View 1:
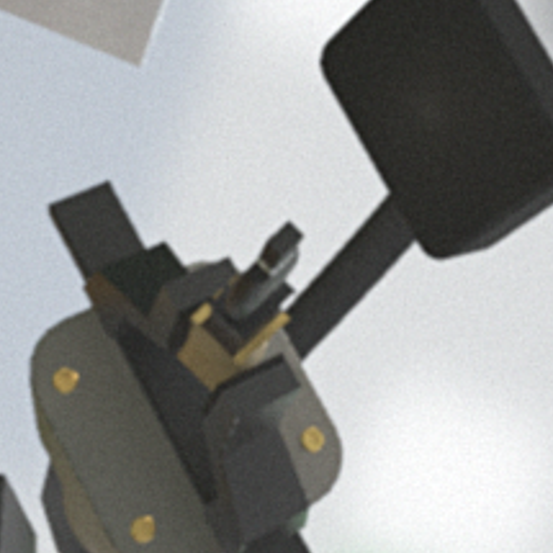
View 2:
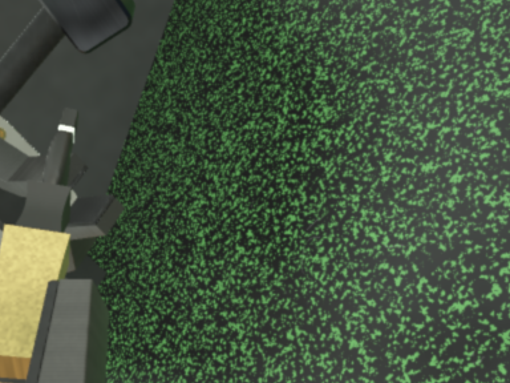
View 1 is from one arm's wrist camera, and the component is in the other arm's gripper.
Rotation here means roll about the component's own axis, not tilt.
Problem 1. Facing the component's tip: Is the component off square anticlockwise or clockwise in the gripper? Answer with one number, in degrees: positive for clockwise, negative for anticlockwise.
-17.1
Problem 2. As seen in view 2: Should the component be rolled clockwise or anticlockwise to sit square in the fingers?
Anticlockwise
